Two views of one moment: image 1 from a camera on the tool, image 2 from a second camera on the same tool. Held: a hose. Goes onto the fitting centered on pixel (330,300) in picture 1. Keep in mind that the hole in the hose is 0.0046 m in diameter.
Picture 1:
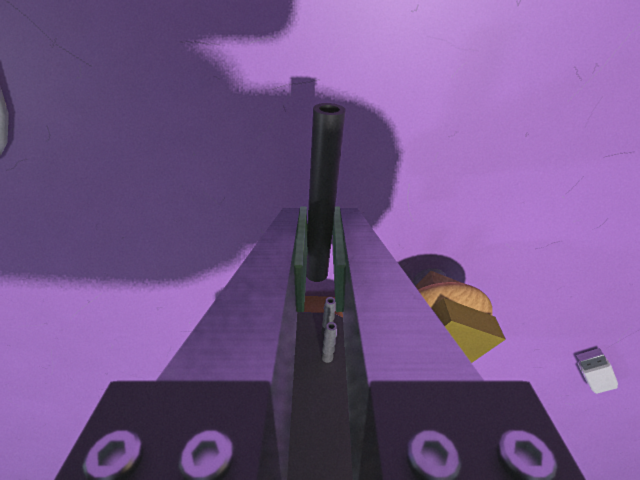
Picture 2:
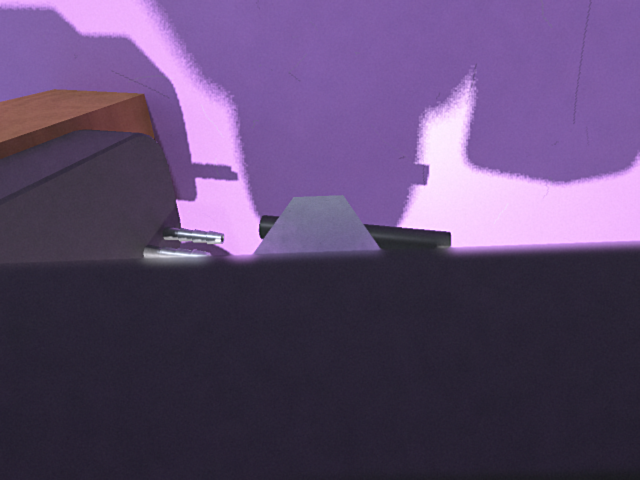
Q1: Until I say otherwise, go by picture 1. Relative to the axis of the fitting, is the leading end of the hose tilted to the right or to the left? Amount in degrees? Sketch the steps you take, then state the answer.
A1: Leading end at (316, 274)
50 mm back along its center line: (328, 120)
If it were straight, that would be at (328, 120)
The difference has a component of 0.0 px to the right
At about 4.43 px/mm, that's 0.0 / 4.43 = 0.0 mm
Its rear end leans asin(0.0 / 50) = 0° that way
Answer: 0 degrees
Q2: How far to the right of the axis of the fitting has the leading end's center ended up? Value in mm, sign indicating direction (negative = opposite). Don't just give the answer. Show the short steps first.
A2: Leading end at (316, 274), fitting at (330, 300)
Gap along the axis ≈ 12.9 mm
Pushed straight on, it lands at (314, 300)
Its miss has a component of 16.1 px to the left
Scale that way ≈ 2.93 px/mm
Offset = 16.1 / 2.93 = 5.5 mm
Answer: -5.5
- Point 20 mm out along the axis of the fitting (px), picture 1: (335, 258)
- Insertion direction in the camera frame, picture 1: [-0.06, 0.76, 0.65]
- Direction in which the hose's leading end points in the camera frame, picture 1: [-0.06, 0.76, 0.65]
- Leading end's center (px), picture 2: (262, 227)
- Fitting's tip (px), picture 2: (222, 238)
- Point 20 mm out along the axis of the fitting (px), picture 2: (286, 245)
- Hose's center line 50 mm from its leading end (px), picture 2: (438, 243)
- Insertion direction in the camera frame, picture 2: [-0.99, -0.10, 0.12]
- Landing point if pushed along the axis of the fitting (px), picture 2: (219, 223)
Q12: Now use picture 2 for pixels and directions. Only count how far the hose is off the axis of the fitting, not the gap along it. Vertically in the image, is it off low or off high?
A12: High
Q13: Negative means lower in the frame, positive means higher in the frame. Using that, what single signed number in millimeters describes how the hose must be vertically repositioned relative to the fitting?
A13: -4.5 mm
